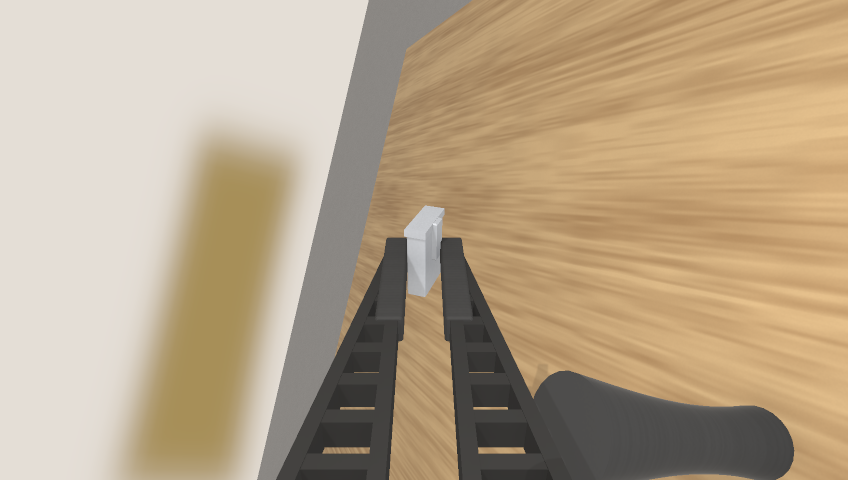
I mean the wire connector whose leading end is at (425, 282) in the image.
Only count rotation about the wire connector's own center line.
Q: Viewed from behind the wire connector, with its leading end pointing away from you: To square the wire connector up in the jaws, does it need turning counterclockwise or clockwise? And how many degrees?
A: counterclockwise, 20°
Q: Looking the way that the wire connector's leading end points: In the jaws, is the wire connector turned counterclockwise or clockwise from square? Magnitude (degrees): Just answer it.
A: clockwise, 20°
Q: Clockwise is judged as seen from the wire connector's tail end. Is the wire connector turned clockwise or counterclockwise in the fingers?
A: clockwise
